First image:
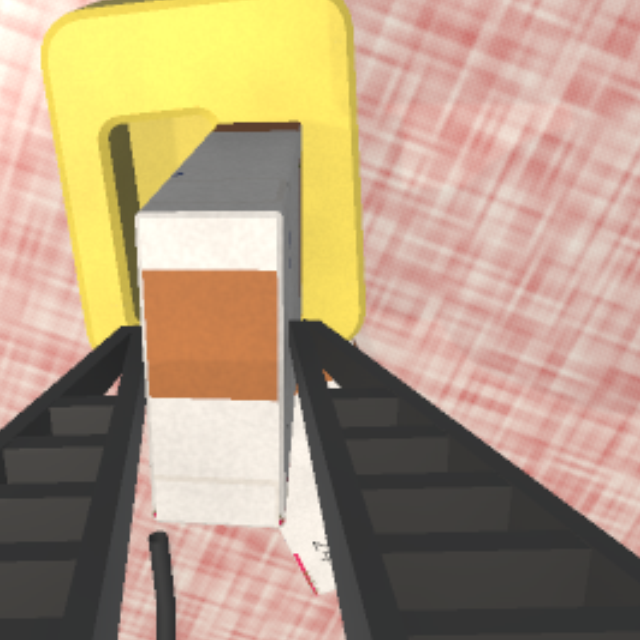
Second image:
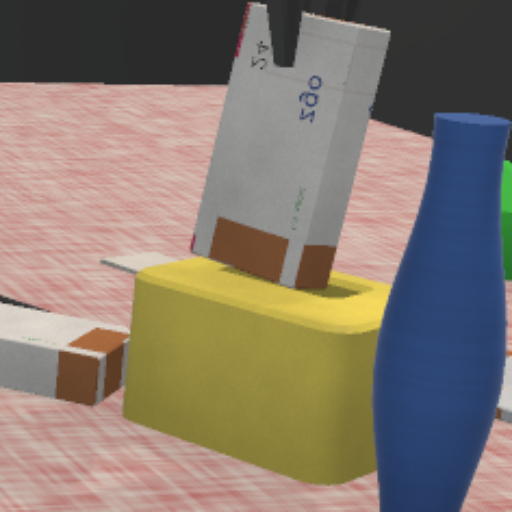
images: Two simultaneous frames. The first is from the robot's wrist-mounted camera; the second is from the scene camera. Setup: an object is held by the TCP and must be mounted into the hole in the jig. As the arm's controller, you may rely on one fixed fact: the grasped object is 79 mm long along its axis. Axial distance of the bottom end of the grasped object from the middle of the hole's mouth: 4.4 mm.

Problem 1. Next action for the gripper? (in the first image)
Tilt the object's rear end 7.4° right and 3.1° away from the camera, pivoting on its leading end. Turn it 4.0° counterclockwise, as seen from its rear end. Move the object 18.7 mm left and 2.0 mm away from the camera. Then push it straight in.

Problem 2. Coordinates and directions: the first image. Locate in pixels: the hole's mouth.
(171, 227)

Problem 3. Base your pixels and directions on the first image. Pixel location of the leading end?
(260, 222)

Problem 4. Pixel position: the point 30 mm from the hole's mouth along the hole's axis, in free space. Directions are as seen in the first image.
(164, 276)

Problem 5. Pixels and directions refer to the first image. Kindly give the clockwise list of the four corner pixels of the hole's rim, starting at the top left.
(105, 127), (210, 115), (232, 320), (135, 330)

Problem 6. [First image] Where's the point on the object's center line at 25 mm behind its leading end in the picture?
(250, 255)

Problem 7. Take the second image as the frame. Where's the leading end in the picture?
(256, 270)

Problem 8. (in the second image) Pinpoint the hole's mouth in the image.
(288, 276)

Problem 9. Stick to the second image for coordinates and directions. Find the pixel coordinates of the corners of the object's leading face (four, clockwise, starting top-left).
(190, 252), (222, 253), (324, 289), (293, 289)

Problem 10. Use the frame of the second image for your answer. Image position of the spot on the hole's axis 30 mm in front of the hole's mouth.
(298, 183)

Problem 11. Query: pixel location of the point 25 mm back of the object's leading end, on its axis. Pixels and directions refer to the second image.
(275, 191)

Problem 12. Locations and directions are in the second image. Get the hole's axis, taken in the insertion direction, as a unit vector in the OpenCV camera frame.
[-0.06, 0.97, 0.23]

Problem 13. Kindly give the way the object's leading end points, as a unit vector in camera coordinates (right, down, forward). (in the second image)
[-0.19, 0.96, 0.19]

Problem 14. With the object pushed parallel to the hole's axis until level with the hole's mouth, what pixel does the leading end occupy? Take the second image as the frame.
(254, 284)

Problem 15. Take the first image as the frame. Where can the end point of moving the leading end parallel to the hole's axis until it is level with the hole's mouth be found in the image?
(259, 215)

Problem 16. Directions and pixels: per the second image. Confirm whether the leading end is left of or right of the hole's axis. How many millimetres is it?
9.7 mm left

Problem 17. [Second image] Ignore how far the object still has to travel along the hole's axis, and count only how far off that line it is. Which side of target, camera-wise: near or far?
Near.

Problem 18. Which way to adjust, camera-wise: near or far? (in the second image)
Far.
